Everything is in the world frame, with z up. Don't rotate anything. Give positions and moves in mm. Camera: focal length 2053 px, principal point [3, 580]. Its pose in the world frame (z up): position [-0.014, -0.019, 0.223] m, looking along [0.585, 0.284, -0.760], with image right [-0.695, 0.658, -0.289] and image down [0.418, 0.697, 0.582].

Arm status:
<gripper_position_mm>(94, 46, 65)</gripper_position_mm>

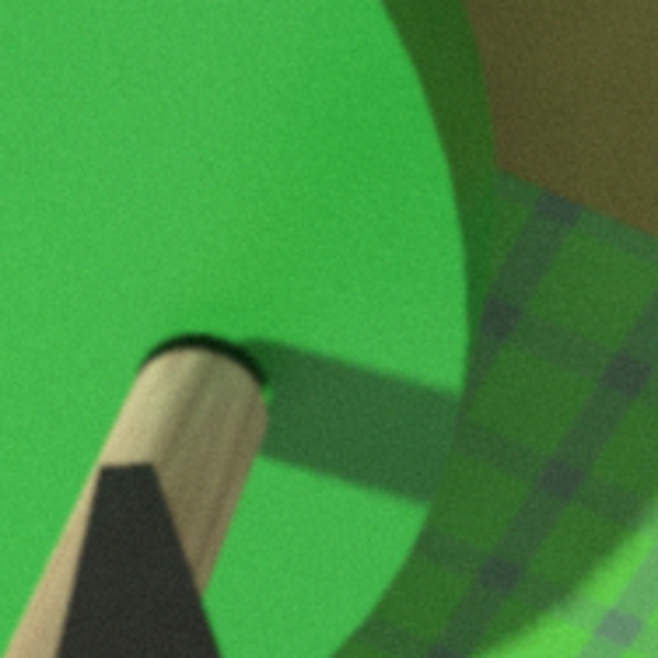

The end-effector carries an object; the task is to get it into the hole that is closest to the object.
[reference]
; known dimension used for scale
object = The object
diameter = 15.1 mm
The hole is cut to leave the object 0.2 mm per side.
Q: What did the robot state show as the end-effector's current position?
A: (94, 46, 65)
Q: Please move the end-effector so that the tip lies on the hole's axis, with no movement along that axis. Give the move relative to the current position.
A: (2, 1, 0)
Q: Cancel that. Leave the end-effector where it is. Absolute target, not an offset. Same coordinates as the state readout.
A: (94, 46, 65)
